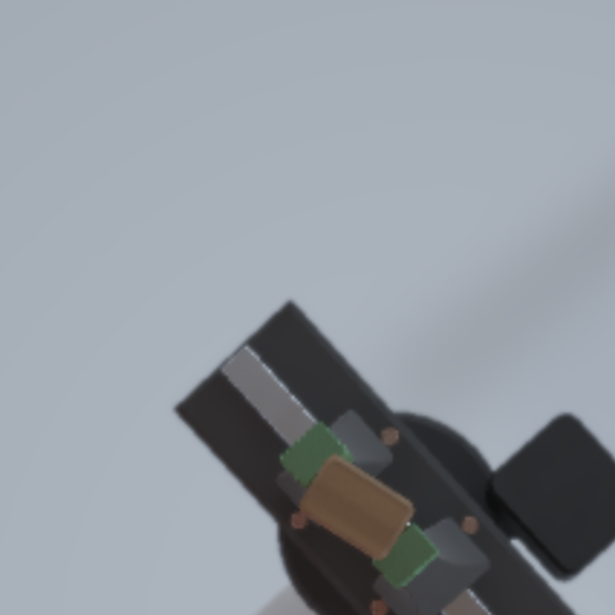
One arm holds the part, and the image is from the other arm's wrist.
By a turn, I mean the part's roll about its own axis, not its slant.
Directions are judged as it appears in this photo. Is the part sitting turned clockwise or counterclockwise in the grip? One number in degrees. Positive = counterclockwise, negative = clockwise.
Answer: 15

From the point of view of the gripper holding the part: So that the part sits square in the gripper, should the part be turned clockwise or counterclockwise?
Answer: counterclockwise
